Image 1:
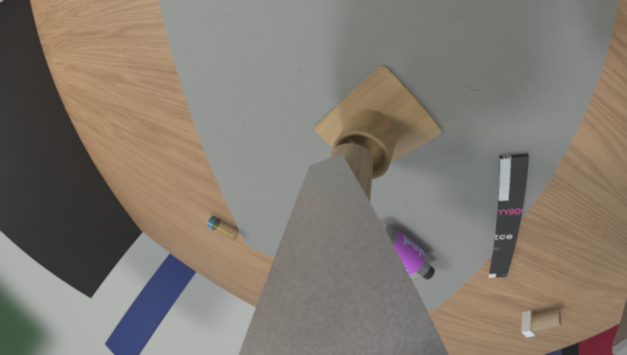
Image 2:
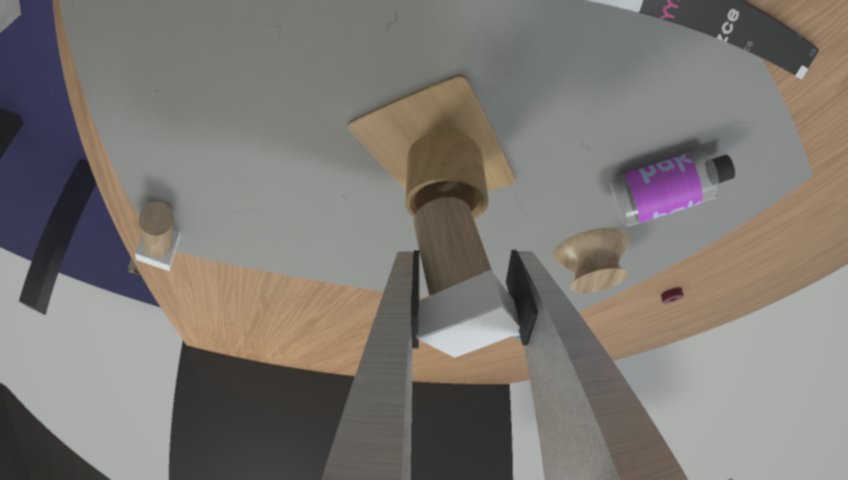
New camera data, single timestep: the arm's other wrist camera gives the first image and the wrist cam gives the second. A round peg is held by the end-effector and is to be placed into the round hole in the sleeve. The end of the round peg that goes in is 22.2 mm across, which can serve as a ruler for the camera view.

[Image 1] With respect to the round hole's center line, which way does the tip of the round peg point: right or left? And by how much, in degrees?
14° left
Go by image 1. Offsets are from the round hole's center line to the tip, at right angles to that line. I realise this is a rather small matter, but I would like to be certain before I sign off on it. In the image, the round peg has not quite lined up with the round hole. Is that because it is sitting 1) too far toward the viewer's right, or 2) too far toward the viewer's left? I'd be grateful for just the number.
2
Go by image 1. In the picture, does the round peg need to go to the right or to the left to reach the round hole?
It needs to go to the right.
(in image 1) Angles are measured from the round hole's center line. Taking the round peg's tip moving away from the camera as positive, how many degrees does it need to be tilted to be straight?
2°
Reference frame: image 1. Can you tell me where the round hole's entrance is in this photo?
[360, 156]
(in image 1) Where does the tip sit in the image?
[351, 159]
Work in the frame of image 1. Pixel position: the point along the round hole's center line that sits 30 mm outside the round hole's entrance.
[341, 197]
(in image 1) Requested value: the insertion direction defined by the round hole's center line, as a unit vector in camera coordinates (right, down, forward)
[0.41, -0.65, 0.64]
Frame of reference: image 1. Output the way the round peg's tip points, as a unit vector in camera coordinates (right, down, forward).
[0.20, -0.76, 0.62]
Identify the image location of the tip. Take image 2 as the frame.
[442, 218]
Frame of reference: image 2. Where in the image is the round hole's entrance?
[447, 204]
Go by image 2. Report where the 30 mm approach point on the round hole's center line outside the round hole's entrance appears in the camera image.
[450, 278]
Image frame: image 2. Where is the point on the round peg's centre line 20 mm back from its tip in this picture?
[454, 261]
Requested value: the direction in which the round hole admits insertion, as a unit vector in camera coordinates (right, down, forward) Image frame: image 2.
[0.00, -0.87, 0.49]
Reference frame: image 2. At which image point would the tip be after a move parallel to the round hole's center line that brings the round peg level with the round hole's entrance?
[442, 209]
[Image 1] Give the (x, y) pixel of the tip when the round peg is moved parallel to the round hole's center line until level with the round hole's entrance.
[353, 154]
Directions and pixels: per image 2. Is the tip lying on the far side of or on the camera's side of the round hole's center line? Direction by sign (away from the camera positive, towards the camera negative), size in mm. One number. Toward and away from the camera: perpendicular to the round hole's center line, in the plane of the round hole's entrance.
3.1
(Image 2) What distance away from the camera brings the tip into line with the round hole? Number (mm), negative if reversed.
-3.1
